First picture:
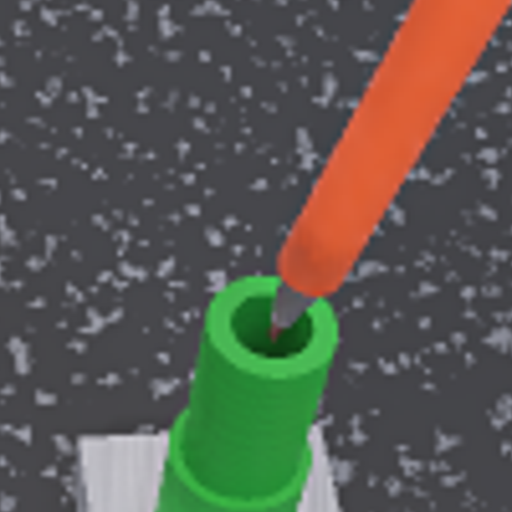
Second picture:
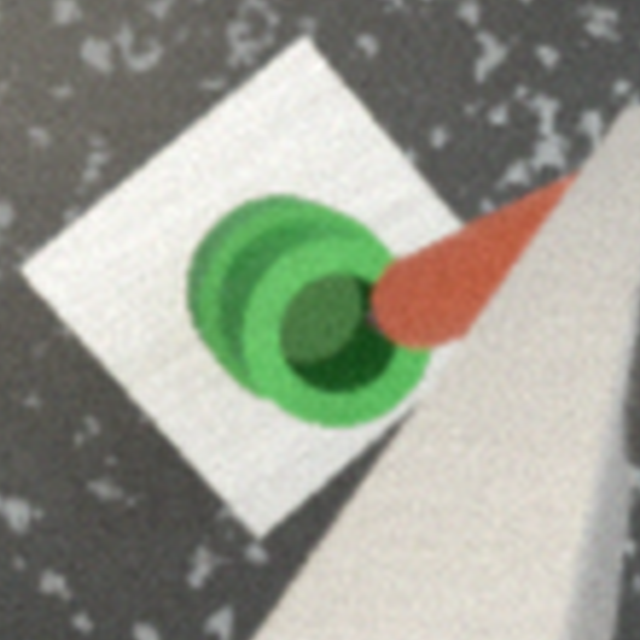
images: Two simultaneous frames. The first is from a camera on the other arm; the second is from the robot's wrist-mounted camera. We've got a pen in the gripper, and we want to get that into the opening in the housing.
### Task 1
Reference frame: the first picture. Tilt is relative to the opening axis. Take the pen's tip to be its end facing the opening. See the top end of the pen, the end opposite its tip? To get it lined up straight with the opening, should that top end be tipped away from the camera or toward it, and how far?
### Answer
Away from the camera, 8 degrees.

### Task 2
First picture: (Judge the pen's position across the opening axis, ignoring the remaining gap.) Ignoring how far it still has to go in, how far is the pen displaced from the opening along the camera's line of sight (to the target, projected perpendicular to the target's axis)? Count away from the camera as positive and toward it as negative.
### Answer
-3.6 mm

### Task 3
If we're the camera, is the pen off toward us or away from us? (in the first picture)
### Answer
toward us

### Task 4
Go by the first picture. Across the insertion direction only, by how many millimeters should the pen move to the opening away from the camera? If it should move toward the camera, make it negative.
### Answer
+3.6 mm

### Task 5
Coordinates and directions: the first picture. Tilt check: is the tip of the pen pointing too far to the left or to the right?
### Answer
left

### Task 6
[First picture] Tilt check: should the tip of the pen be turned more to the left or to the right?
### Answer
right

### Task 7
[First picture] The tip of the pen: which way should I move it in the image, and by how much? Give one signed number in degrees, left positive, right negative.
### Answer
-8°
